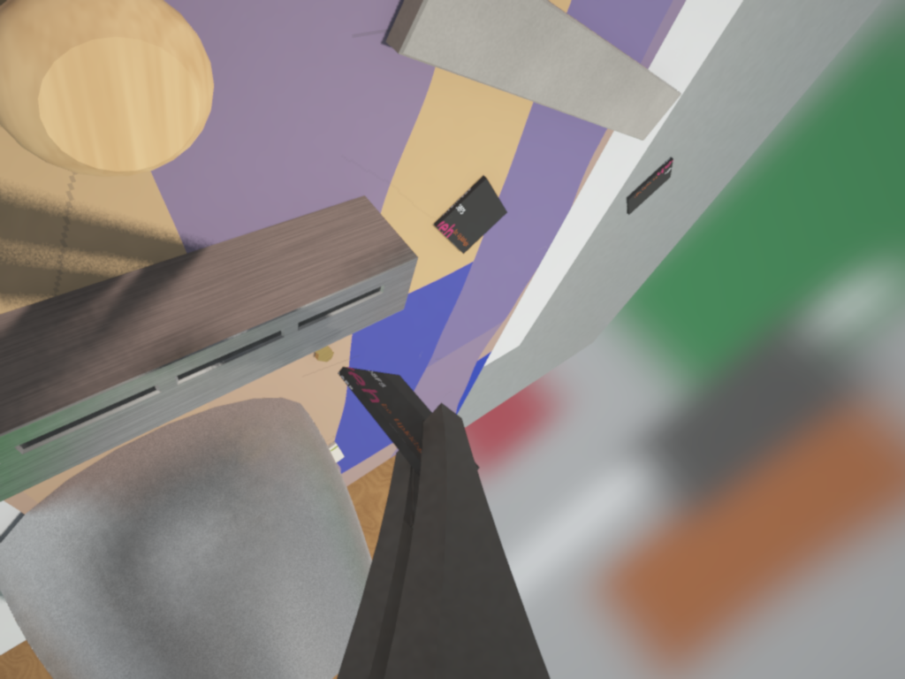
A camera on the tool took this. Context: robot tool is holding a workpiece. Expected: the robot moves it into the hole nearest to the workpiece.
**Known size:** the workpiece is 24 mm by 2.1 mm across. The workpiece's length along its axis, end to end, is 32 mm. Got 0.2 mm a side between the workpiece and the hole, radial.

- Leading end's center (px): (370, 373)
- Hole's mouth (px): (342, 307)
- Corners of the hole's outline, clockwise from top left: (299, 323), (382, 286), (381, 292), (299, 328)
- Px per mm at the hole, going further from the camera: 1.9
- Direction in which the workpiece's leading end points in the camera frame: [-0.63, -0.66, 0.40]
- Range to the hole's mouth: 13.7 cm
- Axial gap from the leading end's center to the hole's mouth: 19.8 mm
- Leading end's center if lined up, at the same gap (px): (386, 364)
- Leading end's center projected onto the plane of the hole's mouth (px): (326, 314)
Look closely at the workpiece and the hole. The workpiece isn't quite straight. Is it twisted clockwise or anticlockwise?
clockwise
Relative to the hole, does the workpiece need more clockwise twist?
No.
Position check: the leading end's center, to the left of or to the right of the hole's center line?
Left
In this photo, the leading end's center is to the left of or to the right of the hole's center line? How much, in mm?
Left, 4.4 mm
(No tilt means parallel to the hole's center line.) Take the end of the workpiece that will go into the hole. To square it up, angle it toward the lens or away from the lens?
Toward the lens
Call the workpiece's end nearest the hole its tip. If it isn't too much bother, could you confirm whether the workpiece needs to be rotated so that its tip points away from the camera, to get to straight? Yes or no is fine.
No
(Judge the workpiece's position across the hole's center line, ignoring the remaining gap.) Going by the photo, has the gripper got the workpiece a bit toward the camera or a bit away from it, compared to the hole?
A bit toward the camera, 1.7 mm.
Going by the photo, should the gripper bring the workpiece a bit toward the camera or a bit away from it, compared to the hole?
A bit away from the camera, 1.7 mm.
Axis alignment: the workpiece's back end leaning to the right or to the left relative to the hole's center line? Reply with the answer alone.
Right
